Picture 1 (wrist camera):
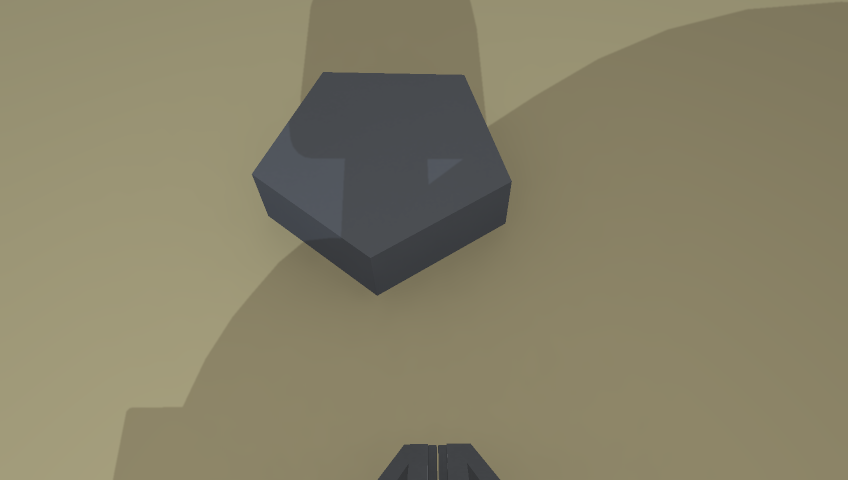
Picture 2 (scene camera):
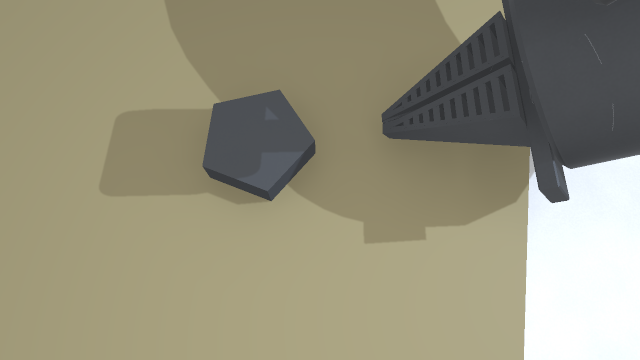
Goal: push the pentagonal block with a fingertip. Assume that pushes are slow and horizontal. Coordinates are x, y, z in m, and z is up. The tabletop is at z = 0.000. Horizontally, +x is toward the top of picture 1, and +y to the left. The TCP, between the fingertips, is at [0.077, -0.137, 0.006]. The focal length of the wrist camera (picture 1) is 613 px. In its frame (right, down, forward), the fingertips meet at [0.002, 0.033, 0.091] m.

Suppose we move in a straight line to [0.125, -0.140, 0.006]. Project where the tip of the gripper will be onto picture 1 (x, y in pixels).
[449, 204]

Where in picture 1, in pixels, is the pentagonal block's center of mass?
[386, 168]

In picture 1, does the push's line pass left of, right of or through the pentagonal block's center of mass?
Right of it

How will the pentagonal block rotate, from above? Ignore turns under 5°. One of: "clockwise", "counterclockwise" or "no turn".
counterclockwise
